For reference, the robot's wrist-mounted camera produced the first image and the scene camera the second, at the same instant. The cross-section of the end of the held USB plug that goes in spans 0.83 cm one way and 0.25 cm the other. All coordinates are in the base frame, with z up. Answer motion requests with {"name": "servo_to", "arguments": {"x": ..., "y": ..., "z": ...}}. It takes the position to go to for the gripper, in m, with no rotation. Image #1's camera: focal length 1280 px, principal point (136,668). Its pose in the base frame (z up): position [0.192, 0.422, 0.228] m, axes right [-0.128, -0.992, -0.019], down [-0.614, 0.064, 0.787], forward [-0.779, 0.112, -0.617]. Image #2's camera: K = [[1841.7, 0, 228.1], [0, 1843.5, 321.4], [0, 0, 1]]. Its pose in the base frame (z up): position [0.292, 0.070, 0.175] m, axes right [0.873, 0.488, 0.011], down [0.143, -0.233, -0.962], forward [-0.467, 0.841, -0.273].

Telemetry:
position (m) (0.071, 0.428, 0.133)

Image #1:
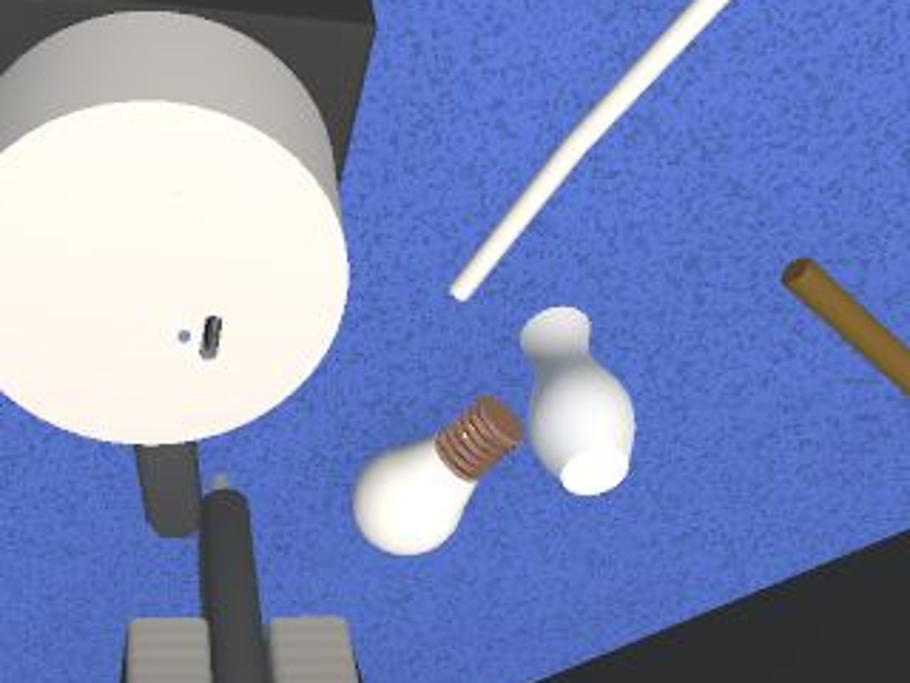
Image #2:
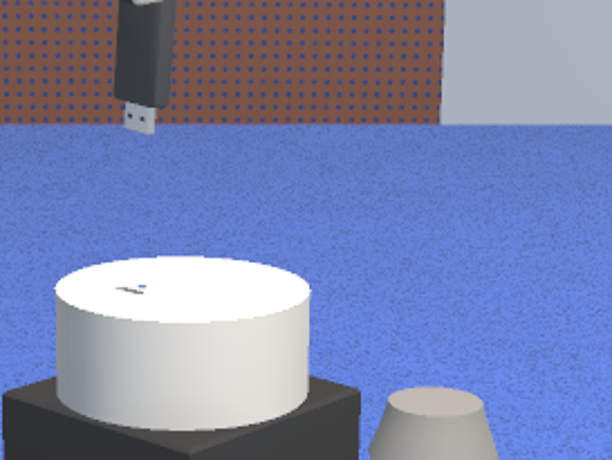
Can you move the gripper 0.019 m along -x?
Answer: {"name": "servo_to", "arguments": {"x": 0.052, "y": 0.428, "z": 0.133}}
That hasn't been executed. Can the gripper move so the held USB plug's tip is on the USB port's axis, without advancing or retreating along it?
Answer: {"name": "servo_to", "arguments": {"x": 0.068, "y": 0.429, "z": 0.133}}
